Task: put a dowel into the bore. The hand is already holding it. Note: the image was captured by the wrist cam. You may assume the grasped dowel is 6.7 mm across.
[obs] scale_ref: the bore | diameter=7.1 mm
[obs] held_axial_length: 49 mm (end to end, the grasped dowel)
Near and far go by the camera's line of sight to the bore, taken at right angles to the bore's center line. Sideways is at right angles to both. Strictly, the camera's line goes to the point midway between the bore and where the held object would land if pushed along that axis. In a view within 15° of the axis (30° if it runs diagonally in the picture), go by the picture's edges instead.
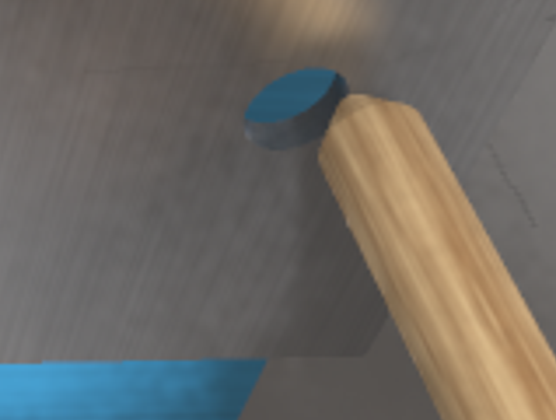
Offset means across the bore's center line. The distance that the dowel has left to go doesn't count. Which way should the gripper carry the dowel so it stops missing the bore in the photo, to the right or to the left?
It should carry it to the left.
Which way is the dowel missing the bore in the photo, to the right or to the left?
It's missing it to the right.
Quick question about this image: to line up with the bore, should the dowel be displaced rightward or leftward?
It should be displaced leftward.
